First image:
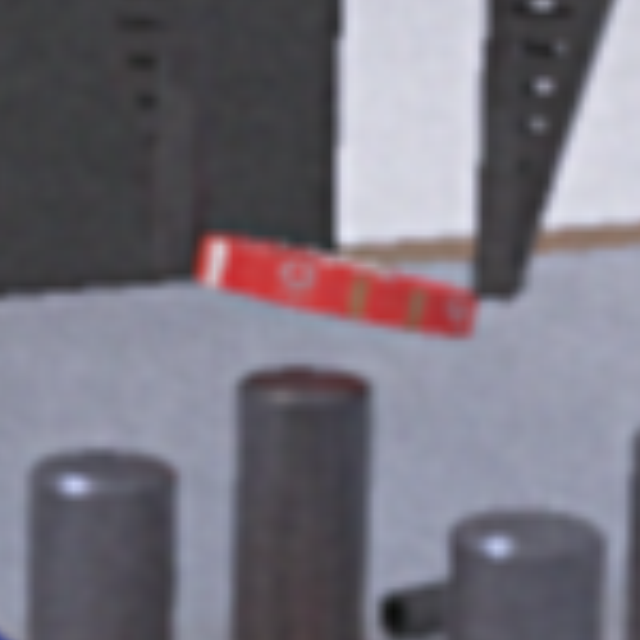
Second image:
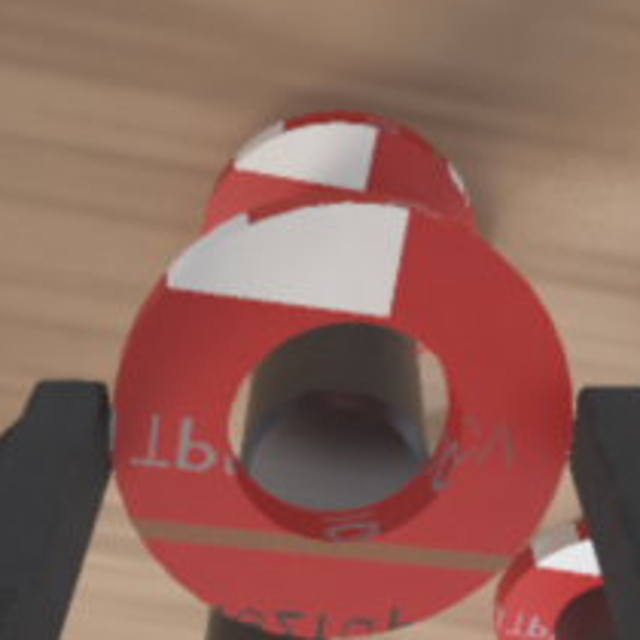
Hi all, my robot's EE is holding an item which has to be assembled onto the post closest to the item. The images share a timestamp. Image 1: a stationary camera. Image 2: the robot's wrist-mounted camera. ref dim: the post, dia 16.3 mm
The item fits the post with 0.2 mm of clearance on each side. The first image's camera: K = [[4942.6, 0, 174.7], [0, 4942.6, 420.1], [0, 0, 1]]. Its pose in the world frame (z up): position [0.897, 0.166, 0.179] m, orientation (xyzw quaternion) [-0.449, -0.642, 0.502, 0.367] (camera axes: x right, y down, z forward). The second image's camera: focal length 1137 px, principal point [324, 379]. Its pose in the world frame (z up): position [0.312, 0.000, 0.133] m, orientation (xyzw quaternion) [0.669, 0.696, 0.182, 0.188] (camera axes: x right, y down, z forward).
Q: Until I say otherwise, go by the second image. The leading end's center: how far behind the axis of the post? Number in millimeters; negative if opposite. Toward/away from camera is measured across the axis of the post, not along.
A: -10.7

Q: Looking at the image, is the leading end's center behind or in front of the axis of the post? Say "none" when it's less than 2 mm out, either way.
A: In front

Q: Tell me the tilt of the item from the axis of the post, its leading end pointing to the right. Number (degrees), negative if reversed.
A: -8

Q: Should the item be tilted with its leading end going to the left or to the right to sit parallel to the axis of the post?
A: Right

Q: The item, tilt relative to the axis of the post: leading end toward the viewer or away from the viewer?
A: Away

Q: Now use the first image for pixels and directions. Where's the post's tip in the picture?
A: [305, 379]

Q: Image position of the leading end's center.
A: [333, 309]

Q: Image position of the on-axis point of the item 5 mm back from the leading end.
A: [342, 267]

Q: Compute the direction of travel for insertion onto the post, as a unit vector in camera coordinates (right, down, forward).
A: [-0.02, 0.97, 0.23]

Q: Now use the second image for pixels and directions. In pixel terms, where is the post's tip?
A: [334, 478]

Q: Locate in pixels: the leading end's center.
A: [337, 409]

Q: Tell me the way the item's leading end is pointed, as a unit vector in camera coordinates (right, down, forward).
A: [-0.12, -0.33, 0.94]

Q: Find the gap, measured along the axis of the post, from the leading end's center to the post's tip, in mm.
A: 6.2

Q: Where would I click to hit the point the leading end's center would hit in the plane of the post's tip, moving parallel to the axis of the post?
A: [338, 368]

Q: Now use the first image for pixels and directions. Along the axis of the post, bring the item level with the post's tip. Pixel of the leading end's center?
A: [332, 361]

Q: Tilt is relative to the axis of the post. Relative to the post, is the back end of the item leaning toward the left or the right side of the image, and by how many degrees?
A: Toward the right side, 10 degrees
